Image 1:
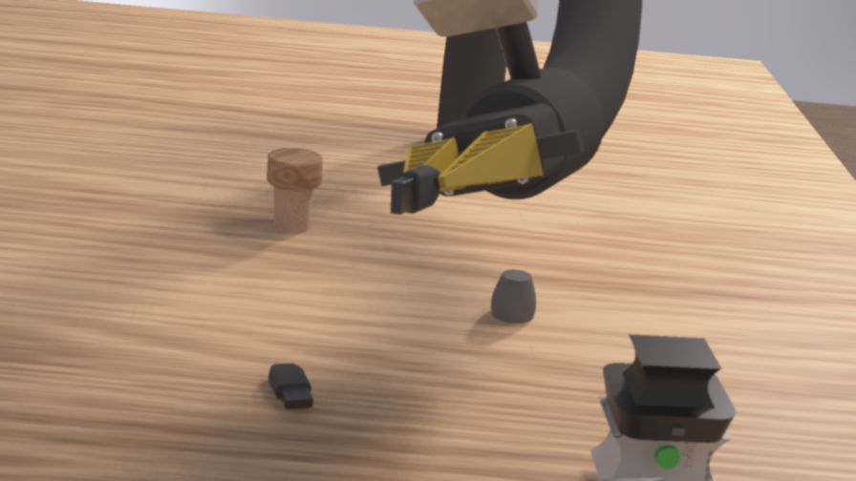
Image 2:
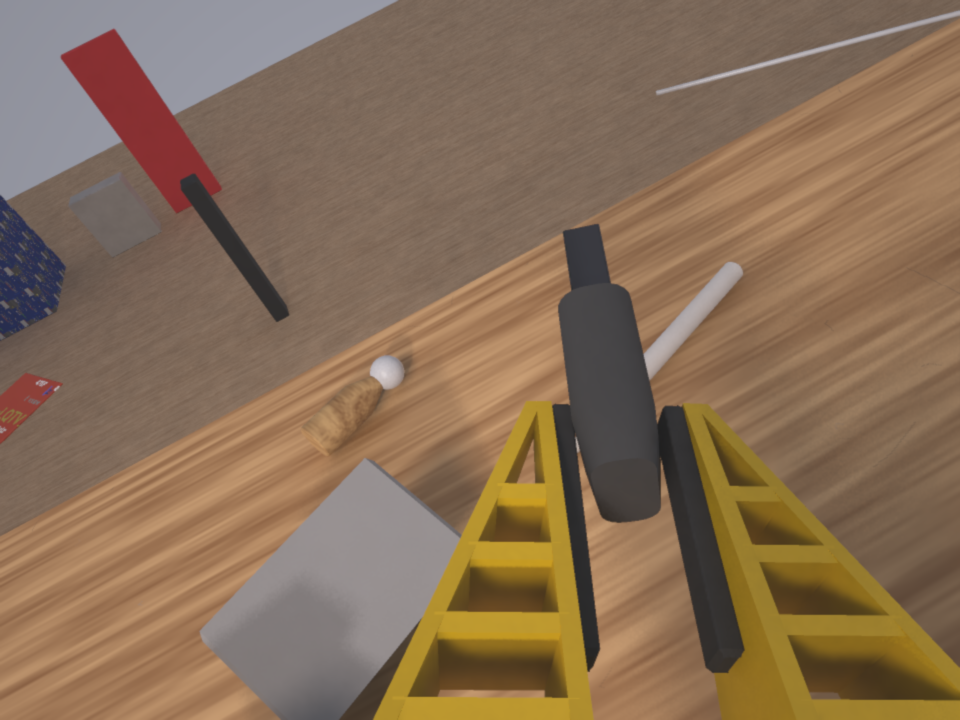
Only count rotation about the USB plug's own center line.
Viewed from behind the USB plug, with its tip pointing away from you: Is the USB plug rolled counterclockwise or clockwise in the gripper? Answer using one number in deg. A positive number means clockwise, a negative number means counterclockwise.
-15.7

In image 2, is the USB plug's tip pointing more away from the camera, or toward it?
Away

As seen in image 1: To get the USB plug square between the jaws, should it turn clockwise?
No
